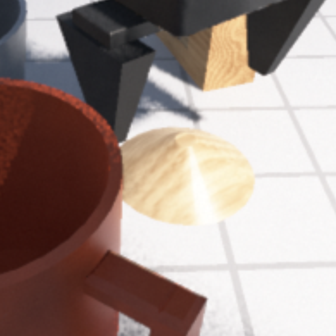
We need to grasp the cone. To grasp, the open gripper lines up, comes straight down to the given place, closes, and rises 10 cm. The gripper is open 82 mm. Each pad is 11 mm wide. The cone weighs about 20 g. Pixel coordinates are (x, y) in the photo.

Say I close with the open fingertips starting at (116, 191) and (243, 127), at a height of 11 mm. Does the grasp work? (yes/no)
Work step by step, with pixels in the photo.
Way in: clear.
The fingers overlap it by 10 mm from their tips.
They meet a corner or a slope.
That's too steep for friction to hold.
Answer: no
